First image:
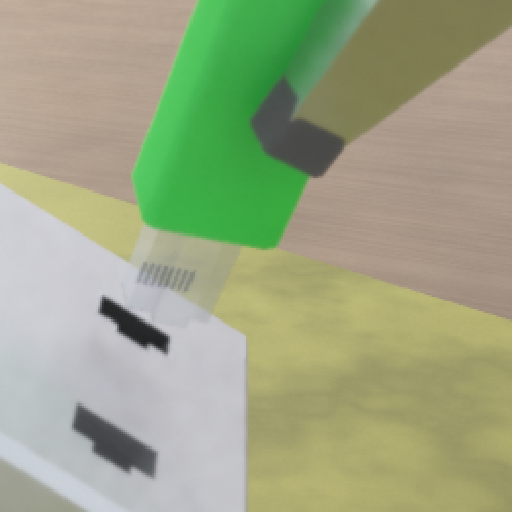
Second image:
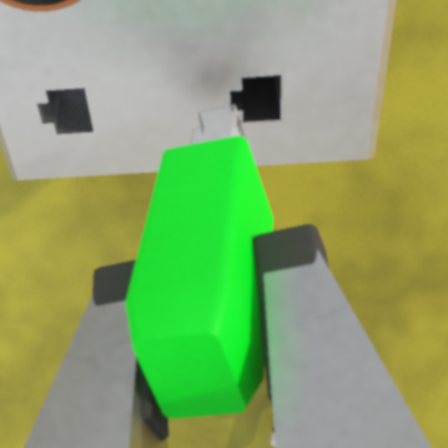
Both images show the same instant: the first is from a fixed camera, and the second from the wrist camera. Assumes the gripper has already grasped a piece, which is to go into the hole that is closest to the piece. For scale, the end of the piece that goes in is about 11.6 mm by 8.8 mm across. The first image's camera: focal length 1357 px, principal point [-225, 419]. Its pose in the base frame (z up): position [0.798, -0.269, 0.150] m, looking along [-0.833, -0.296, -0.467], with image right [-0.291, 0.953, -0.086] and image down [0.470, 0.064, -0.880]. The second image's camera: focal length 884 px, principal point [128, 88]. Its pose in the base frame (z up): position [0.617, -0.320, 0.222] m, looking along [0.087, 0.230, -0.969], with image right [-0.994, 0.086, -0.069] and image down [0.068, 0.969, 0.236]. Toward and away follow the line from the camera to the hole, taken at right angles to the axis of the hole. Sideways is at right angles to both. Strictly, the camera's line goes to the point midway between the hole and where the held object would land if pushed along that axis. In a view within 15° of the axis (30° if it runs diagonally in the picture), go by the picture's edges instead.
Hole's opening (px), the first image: [134, 325]
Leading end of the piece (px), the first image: [163, 303]
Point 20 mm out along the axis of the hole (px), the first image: [217, 219]
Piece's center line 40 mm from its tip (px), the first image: [274, 40]
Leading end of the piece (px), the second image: [226, 134]
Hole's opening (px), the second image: [261, 99]
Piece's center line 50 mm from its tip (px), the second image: [194, 348]
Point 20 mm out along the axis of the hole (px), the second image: [272, 186]
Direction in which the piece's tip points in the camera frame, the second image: [0.18, -0.52, 0.84]
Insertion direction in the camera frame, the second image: [0.01, -0.72, 0.69]
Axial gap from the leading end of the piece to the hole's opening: 8.0 mm
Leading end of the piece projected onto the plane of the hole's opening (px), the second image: [223, 101]
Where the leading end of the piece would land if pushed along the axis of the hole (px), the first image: [130, 344]
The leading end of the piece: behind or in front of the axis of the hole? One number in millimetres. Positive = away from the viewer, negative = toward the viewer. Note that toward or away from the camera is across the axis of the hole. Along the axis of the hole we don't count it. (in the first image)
-6.8
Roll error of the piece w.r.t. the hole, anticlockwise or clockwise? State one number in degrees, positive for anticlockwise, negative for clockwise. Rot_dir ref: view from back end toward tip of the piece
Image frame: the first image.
14.8
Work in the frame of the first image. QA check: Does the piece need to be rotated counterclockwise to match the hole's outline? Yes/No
No
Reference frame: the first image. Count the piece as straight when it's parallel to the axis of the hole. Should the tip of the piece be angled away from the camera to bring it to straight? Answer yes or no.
no
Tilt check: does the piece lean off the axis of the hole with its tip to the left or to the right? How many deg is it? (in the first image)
Right, 13.3 deg
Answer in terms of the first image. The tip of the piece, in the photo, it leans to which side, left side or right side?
right
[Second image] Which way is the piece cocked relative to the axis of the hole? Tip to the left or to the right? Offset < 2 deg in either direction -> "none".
Right
